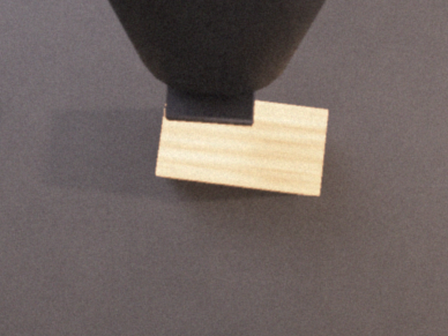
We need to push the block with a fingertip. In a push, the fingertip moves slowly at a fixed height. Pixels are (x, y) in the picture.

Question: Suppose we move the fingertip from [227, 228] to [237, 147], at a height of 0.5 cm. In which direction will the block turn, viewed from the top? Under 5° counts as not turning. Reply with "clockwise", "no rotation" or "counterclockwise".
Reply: no rotation
